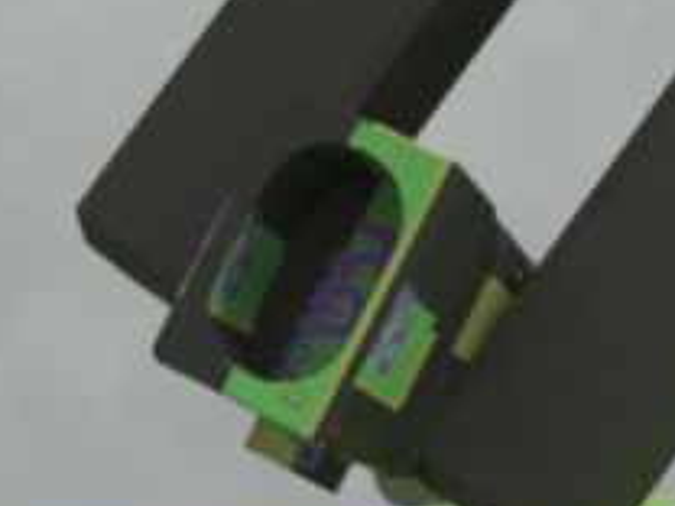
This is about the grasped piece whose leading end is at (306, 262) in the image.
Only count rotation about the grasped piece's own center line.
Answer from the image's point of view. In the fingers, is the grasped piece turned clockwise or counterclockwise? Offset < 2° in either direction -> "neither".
Counterclockwise
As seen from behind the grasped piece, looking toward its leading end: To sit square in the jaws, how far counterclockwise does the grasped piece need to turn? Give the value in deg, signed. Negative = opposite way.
+8
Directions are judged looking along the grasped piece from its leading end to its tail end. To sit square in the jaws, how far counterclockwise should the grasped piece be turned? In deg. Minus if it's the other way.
-8
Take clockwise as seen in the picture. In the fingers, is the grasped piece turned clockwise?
No
